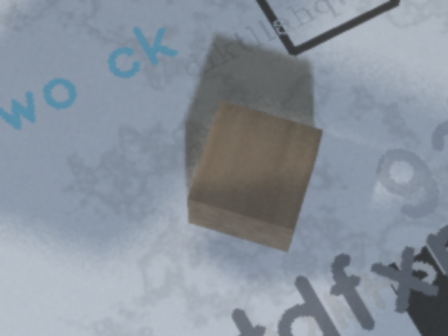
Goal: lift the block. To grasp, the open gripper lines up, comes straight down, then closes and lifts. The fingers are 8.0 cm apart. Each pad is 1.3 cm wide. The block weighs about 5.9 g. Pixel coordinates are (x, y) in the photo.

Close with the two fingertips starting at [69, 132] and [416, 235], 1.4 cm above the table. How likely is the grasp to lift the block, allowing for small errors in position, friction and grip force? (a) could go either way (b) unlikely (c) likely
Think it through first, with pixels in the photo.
Way in: clear.
The fingers overlap it by 0.3 cm from their tips.
Width at the pads: 2.3 cm
Once gripped, the pads press on it head-on.
Weight: about 5.9 g
Center of mass: [254, 177], 0.4 cm horizontally from the middle of where it's gripped
The pads can hold that.
Answer: c
